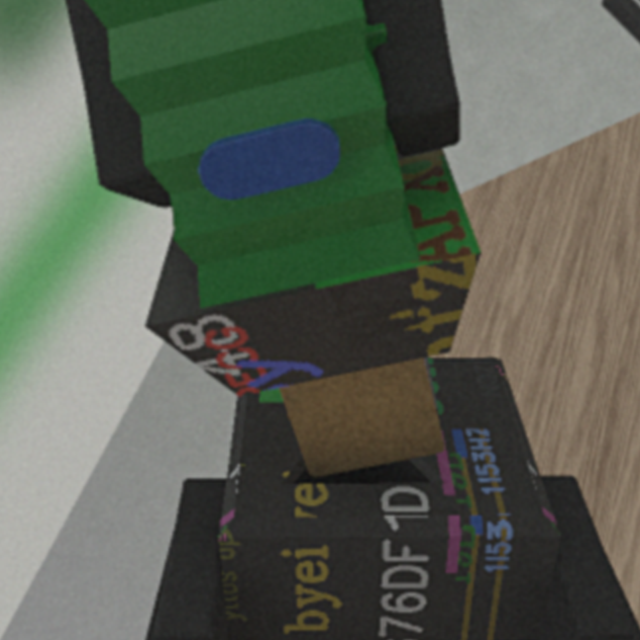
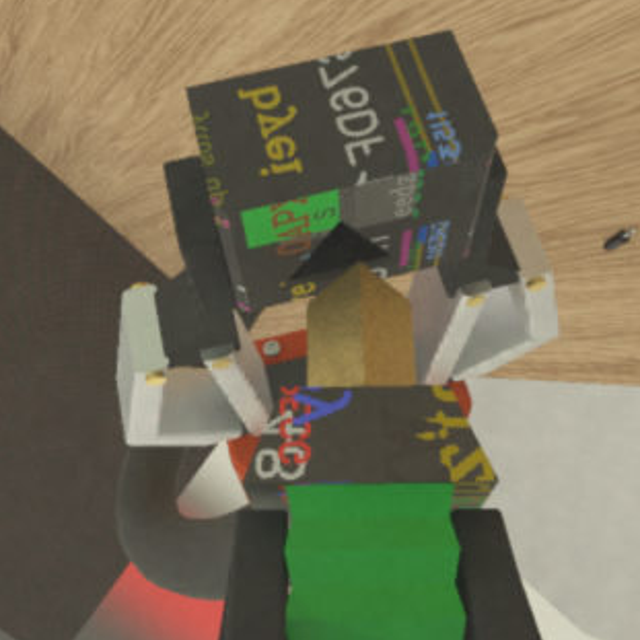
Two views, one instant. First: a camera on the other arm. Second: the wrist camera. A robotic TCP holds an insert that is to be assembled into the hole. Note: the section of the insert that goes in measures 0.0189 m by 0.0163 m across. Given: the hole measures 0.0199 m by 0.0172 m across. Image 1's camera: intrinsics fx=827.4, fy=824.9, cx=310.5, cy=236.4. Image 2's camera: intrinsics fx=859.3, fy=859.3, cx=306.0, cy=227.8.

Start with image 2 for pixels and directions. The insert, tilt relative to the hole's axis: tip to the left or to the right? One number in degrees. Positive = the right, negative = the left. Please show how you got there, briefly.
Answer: Tip at [358, 287]
50 mm back along its center line: [370, 593]
If it were straight, that would be at [450, 581]
The difference has a component of 80.3 px to the left
At about 6.74 px/mm, that's 80.3 / 6.74 = 11.9 mm
Its back end leans asin(11.9 / 50) = 14° that way, so its tip points to the right
Final answer: 14
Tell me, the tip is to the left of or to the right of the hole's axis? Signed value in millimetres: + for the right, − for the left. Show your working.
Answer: Tip at [358, 287], hole at [341, 258]
Gap along the axis ≈ 5.0 mm
Pushed straight in, it lands at [351, 263]
Its miss has a component of 8.2 px to the right
Scale that way ≈ 5.62 px/mm
Offset = 8.2 / 5.62 = 1.5 mm
Final answer: 1.5
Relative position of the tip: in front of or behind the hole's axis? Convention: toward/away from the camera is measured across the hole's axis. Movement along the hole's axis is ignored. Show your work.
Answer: Image 2: tip at [358, 287], hole at [341, 258]
Image 1: tip at [375, 438], hole at [360, 450]
Let g be the gap along the axis, d the offset away from image 2's camera, and s the offset to the right in image 2
s ≈ 1.5 mm
In image 2 it looks 5.9 mm out along the axis: 0.89 g + 0.45 d = 5.9
In image 1 it looks 1.7 mm out along the axis: 0.73 g - 0.66 d + 0.14 s = 1.7
Solving: g = 5.0 mm, d = 3.3 mm
Final answer: Behind
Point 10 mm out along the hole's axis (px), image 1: [361, 397]
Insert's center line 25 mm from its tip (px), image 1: [333, 296]
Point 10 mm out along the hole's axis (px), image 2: [356, 308]
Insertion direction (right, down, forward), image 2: [-0.24, -0.84, 0.49]
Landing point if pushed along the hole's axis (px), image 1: [374, 464]
